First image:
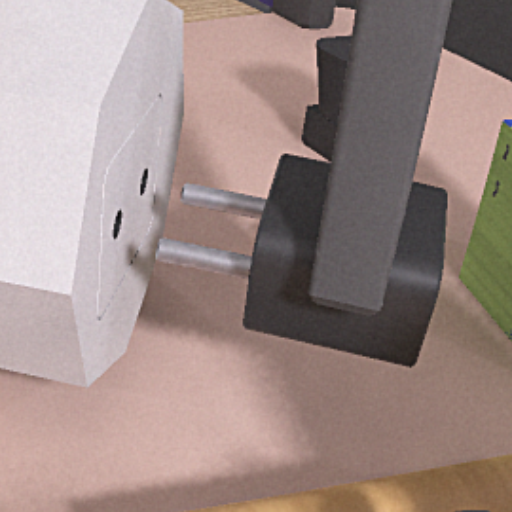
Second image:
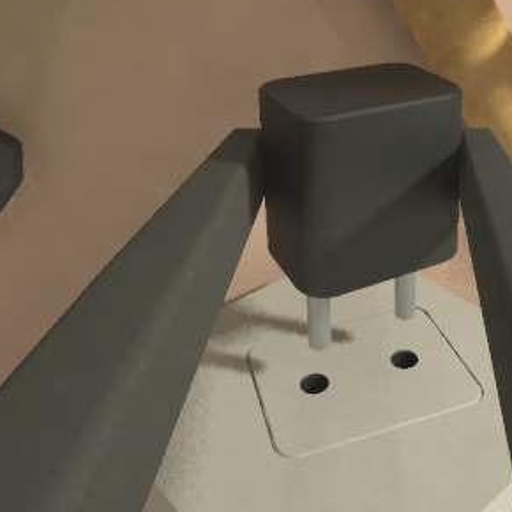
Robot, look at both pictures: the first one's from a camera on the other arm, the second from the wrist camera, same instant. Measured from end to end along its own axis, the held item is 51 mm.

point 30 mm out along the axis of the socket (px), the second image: (358, 237)
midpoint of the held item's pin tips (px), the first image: (170, 219)
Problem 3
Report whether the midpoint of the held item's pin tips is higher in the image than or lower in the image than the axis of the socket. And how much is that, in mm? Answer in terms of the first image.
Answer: 2.0 mm lower
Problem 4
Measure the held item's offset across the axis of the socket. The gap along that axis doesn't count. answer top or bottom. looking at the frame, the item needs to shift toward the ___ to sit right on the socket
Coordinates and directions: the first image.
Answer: top
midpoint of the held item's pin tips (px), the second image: (363, 329)
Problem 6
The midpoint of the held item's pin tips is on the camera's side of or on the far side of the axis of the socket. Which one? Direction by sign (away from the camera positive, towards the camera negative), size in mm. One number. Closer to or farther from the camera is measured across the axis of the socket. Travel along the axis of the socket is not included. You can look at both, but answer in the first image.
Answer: -0.5
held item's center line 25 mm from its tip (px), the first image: (299, 246)
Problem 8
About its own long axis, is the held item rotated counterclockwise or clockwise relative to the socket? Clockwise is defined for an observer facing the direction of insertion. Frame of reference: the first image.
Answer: counterclockwise
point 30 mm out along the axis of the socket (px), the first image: (283, 232)
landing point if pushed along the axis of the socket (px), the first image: (129, 211)
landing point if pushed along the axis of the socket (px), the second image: (364, 364)
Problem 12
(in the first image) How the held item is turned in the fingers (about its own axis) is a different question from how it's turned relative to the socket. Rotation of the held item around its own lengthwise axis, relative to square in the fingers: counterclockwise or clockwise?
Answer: counterclockwise
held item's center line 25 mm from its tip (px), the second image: (362, 216)
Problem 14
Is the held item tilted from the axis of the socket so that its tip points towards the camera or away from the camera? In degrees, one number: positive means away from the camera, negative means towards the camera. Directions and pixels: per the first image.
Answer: 0
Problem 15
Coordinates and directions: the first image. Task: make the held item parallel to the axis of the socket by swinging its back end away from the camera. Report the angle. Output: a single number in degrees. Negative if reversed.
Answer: 0
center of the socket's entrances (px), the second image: (360, 371)
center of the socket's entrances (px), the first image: (131, 202)
